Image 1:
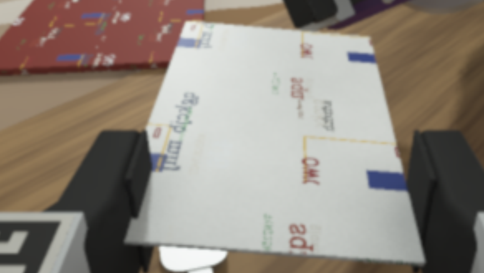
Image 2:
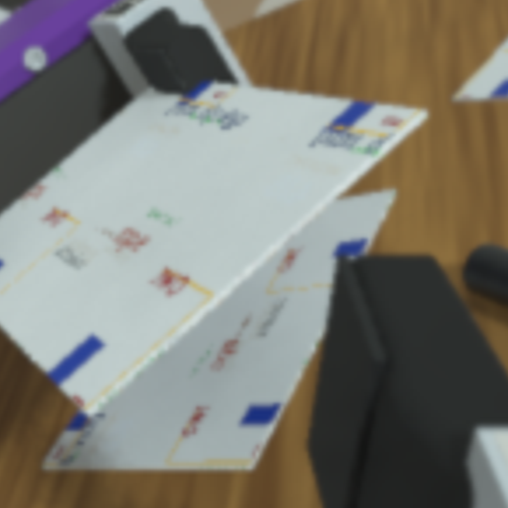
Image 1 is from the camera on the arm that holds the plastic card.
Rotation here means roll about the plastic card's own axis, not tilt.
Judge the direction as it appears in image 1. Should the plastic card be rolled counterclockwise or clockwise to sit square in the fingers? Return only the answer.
Counterclockwise
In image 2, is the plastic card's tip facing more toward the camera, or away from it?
Toward
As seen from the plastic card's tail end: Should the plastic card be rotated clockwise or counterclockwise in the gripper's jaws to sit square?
Counterclockwise
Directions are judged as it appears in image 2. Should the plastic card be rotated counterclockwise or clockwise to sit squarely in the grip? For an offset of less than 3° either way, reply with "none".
Clockwise
